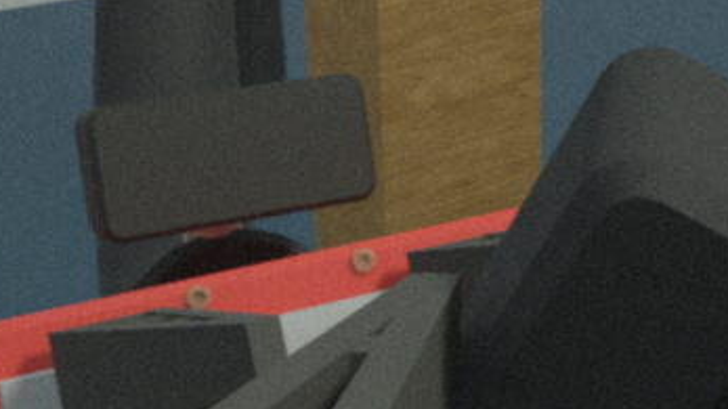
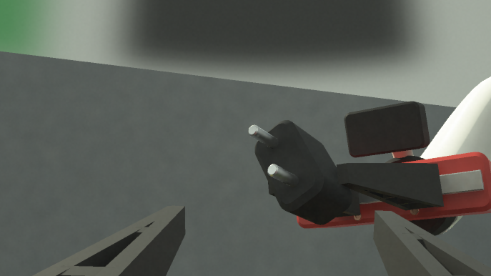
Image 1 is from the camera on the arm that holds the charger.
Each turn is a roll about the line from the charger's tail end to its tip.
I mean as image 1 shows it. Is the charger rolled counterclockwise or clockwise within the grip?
Clockwise
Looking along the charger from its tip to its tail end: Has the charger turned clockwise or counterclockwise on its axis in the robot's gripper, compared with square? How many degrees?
Counterclockwise, 28 degrees
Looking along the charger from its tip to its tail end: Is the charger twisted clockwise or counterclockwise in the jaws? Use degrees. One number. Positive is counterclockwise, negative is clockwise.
28
